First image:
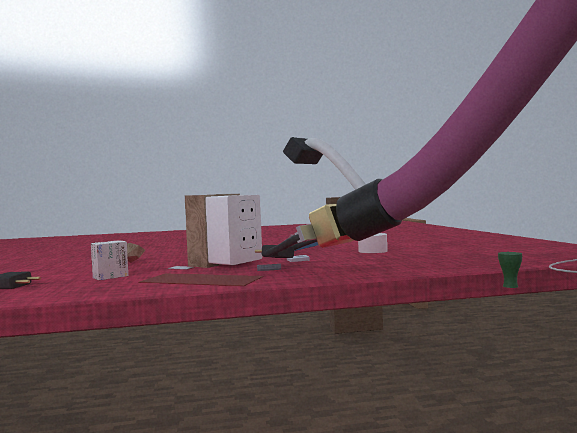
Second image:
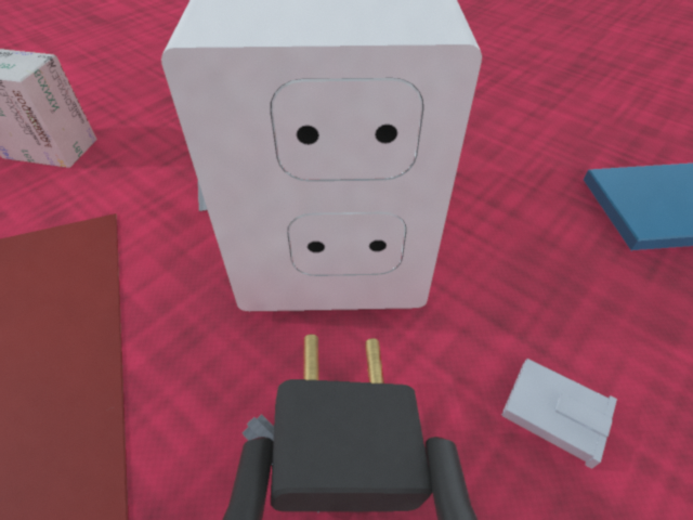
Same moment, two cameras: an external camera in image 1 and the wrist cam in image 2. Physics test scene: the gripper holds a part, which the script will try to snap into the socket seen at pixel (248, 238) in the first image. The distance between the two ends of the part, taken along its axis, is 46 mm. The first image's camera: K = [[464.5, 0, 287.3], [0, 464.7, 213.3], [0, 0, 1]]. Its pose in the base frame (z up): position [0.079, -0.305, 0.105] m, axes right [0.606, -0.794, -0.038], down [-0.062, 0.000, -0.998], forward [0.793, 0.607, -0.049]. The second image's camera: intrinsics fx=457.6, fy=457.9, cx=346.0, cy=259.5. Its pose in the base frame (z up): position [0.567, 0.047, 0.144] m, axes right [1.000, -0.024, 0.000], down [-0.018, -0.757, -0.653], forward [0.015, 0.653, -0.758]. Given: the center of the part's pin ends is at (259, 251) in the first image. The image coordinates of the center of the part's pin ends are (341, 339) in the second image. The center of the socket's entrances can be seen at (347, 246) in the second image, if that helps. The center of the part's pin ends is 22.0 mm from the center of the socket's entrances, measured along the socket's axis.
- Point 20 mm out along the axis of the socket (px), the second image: (348, 299)
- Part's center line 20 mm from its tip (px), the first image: (271, 251)

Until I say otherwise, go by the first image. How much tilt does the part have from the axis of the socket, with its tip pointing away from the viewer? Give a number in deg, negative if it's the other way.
-1

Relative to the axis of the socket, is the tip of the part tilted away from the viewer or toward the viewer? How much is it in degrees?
1° toward

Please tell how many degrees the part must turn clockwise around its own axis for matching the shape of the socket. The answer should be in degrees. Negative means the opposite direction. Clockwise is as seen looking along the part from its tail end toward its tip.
-12

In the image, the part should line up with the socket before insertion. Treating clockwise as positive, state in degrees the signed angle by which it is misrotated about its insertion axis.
+12°
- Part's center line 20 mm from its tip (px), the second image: (345, 400)
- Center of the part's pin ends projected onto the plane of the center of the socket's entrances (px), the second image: (340, 282)
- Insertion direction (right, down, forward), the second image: [-0.02, -0.76, 0.65]
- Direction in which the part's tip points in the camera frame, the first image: [-0.81, 0.05, 0.58]
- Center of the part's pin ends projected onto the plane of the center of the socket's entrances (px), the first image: (248, 250)
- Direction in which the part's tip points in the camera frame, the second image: [-0.06, -0.72, 0.69]
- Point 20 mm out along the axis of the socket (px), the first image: (259, 238)

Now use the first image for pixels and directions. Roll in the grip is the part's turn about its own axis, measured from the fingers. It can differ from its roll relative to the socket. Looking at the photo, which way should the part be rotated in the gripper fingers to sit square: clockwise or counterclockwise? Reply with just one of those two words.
counterclockwise

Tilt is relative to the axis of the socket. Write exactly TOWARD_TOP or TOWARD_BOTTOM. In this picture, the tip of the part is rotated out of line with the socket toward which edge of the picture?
TOWARD_BOTTOM

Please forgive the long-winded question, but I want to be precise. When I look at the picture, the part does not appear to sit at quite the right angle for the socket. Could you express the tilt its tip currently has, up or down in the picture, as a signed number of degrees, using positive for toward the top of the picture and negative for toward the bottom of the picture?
-3°
